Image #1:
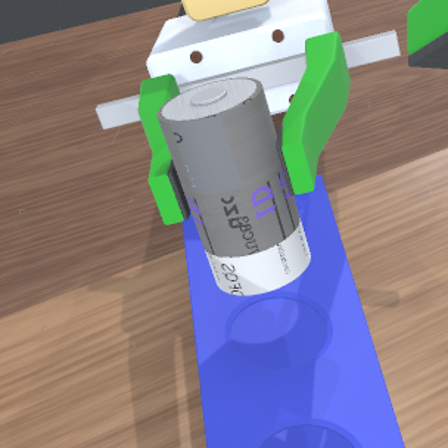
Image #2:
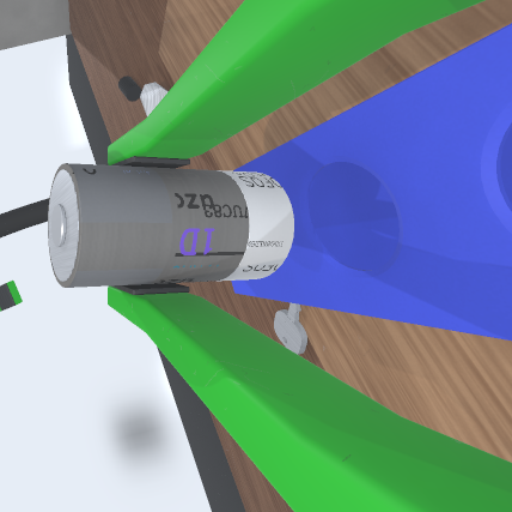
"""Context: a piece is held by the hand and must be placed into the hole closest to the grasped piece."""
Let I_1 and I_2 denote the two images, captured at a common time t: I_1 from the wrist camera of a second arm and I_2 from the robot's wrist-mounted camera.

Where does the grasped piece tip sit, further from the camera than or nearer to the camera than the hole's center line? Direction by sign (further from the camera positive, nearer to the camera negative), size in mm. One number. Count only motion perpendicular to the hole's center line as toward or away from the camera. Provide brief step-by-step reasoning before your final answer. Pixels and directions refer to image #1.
Image #1: leading end at [263, 268], hole at [278, 329]
Image #2: leading end at [249, 225], hole at [343, 217]
Let g be the gap along the axis, d the offset away from image #1's camera, and s the offset to the right in image #1
s ≈ -4.8 mm
In image #1 it looks 20.8 mm out along the axis: 0.67 g + 0.74 d + 0.01 s = 20.8
In image #2 it looks 23.0 mm out along the axis: 0.79 g - 0.6 d + 0.12 s = 23.0
Solving: g = 30.4 mm, d = 0.7 mm
So: 0.7
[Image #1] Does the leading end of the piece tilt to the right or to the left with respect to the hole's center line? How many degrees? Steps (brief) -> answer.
Leading end at [263, 268]
50 mm back along its center line: [219, 132]
If it were straight, that would be at [259, 145]
The difference has a component of 40.3 px to the left
At about 3.33 px/mm, that's 40.3 / 3.33 = 12.1 mm
Its rear end leans asin(12.1 / 50) = 14° that way, so its leading end points to the right
So: right, 14°
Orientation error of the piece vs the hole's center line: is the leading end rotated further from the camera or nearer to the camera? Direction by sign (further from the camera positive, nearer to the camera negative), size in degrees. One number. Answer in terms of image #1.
-14
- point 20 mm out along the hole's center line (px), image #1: [278, 290]
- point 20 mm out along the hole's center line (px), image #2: [283, 232]
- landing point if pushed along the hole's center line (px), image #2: [341, 202]
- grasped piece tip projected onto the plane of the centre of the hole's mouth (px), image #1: [265, 328]
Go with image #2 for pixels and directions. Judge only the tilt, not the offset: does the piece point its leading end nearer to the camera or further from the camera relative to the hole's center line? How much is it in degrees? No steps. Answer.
further, 16°
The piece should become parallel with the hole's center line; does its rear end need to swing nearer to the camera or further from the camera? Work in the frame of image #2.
further
